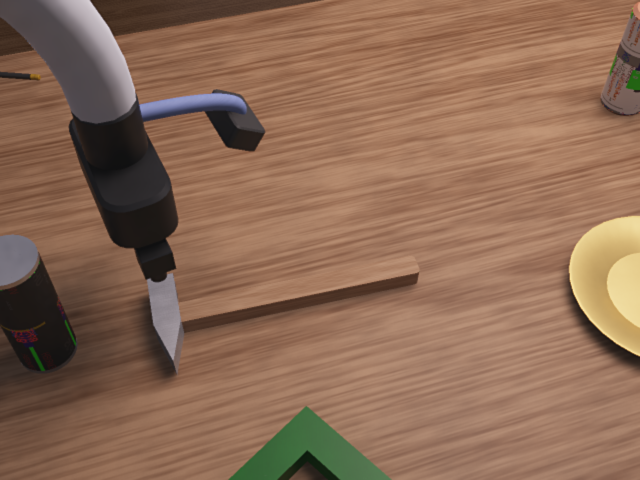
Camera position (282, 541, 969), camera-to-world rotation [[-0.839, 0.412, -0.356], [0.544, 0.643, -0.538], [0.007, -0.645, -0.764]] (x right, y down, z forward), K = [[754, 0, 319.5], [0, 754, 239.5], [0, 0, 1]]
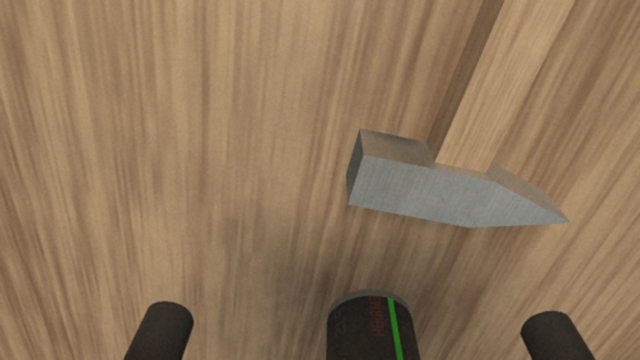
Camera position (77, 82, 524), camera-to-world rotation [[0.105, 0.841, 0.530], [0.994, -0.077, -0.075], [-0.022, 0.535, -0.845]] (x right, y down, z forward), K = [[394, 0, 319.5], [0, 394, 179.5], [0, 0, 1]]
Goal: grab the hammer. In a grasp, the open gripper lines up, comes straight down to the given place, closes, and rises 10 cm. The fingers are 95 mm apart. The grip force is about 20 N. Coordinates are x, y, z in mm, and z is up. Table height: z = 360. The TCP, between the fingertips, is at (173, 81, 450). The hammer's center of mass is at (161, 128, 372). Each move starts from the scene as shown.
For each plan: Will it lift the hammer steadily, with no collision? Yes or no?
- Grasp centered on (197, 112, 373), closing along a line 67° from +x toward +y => No
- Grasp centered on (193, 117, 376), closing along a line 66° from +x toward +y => No
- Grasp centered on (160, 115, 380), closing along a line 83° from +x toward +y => No
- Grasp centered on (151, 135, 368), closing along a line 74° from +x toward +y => Yes
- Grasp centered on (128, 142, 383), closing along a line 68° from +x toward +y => No
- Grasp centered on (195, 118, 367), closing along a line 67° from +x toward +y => No
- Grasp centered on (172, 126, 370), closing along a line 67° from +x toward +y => No
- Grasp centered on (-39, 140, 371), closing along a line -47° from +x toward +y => No
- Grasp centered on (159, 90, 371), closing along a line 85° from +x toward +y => No
